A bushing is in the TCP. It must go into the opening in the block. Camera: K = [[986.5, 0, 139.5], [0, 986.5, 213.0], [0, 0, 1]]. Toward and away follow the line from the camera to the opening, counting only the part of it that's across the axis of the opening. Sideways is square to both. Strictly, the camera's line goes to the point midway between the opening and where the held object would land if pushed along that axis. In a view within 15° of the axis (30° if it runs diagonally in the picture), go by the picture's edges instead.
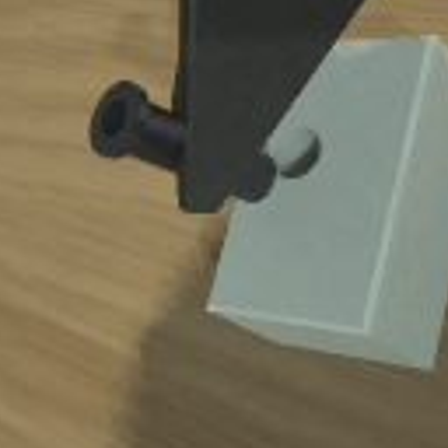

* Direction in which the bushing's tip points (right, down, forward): [0.76, 0.27, 0.59]
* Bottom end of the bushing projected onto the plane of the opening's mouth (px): [275, 191]
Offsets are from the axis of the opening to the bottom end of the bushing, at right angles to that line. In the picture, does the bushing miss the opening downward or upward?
It misses downward in the picture.
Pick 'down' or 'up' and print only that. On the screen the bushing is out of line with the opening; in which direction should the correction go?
up
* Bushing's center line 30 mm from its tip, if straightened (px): [157, 111]
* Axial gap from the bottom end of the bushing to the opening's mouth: 6.6 mm
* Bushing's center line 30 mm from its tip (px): [131, 125]
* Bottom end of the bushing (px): [256, 178]
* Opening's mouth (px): [296, 153]
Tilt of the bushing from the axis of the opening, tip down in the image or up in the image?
Up
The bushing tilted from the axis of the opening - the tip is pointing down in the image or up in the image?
Up
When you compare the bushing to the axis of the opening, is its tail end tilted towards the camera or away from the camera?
Away
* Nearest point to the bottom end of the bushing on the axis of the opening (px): [277, 139]
